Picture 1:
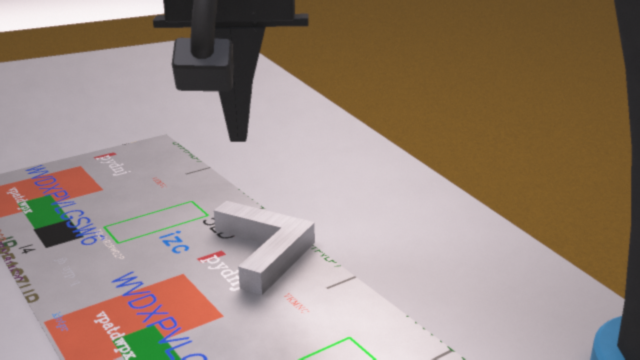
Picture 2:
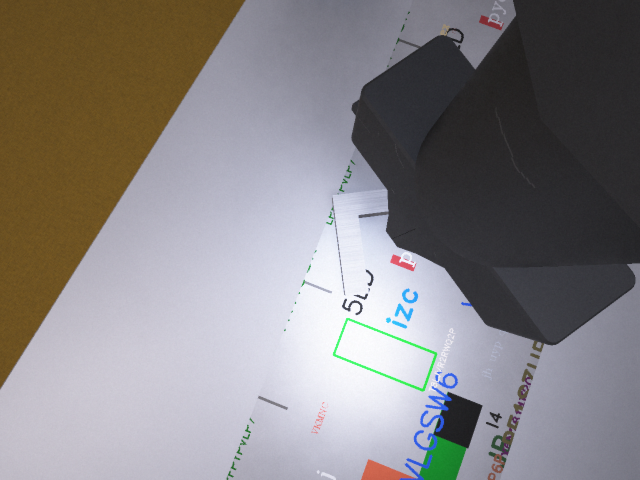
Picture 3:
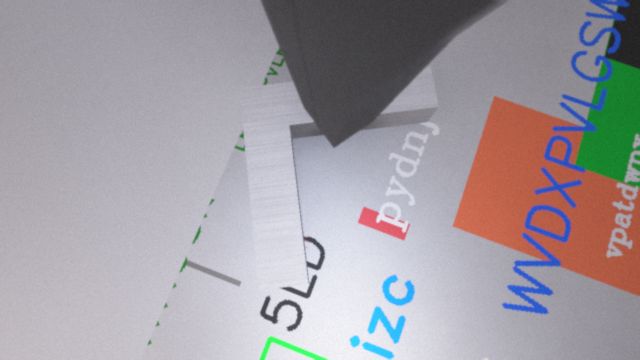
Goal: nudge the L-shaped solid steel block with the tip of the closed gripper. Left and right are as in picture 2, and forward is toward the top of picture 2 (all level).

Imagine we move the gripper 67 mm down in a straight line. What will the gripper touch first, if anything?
Nothing
